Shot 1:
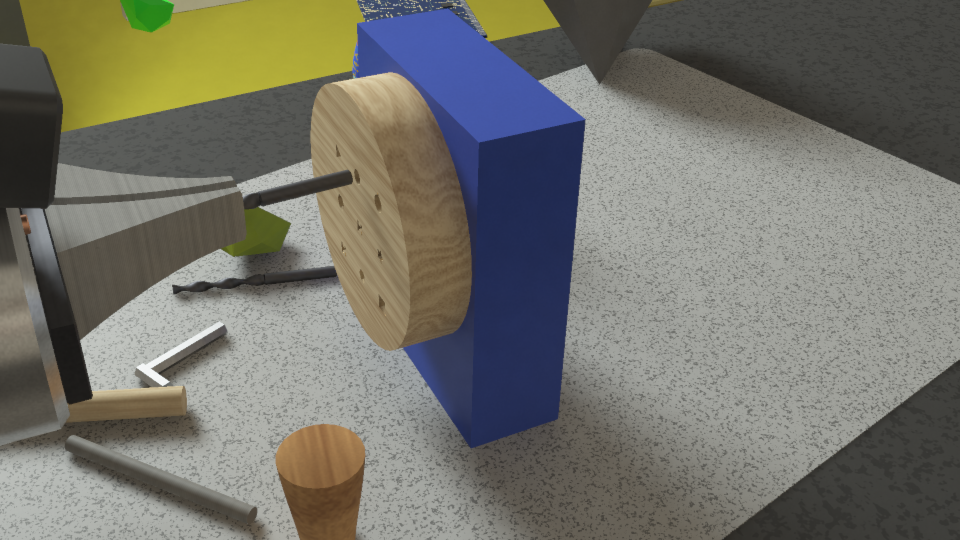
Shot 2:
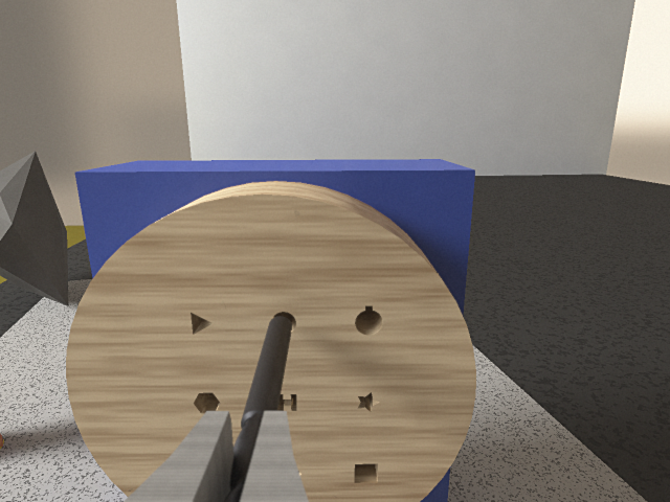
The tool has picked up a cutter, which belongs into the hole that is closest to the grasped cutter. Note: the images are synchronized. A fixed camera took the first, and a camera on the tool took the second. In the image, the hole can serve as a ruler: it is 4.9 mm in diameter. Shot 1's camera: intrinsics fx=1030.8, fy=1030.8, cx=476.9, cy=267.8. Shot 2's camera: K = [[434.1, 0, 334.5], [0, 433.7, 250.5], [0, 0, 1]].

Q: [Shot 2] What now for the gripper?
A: It's lined up and straight, so push it straight in.
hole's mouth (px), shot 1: [357, 176]
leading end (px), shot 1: [350, 176]
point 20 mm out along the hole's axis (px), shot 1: [293, 190]
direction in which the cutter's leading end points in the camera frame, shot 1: [0.89, -0.27, 0.36]
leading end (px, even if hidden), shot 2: [280, 325]
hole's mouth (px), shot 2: [283, 323]
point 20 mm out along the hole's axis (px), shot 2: [269, 379]
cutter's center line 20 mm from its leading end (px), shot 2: [266, 387]
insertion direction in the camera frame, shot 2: [0.00, -0.28, 0.96]
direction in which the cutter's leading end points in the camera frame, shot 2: [-0.01, -0.30, 0.95]
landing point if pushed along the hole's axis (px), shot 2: [281, 321]
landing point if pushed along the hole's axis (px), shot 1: [356, 175]
